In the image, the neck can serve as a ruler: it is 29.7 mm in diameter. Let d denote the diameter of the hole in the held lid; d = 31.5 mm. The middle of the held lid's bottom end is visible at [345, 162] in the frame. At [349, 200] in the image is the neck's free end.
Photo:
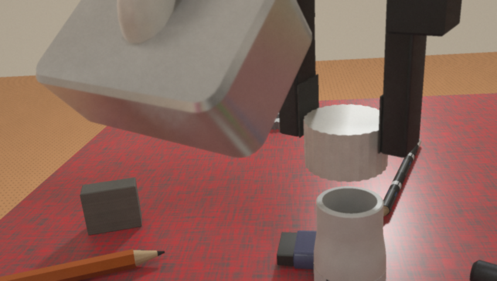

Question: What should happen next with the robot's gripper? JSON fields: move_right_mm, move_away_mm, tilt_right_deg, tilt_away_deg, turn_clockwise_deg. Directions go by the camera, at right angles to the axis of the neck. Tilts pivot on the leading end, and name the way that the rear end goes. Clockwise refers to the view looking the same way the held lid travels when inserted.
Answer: {"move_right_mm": 1.7, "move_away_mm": -9.1, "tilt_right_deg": -1, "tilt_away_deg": 3, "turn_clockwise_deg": 0}
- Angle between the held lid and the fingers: 0.0 deg
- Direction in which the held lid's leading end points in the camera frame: [0.07, 0.92, 0.40]
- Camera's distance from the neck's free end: 22.3 cm
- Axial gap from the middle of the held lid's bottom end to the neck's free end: 14 mm
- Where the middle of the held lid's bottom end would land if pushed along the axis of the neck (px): [345, 191]
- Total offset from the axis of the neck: 9 mm
